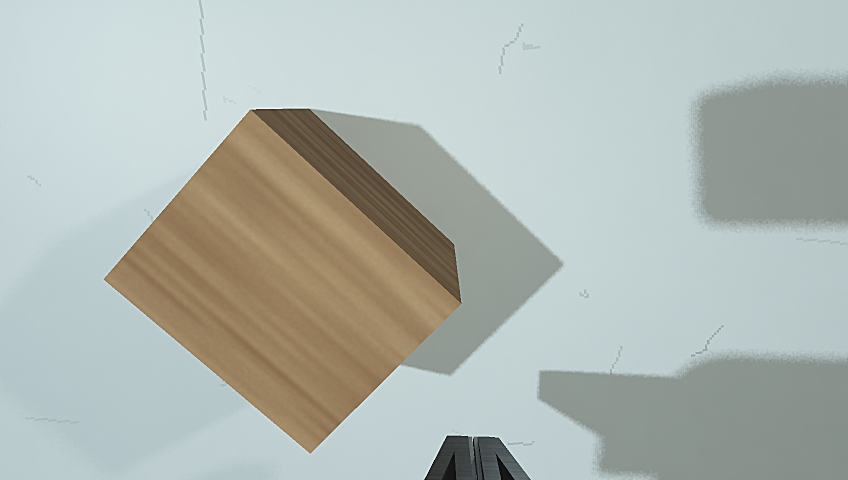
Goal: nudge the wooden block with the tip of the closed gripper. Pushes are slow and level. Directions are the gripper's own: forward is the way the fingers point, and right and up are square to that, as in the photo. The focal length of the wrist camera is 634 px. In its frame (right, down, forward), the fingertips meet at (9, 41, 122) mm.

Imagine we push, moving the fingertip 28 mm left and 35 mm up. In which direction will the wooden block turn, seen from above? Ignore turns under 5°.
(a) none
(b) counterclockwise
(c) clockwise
b
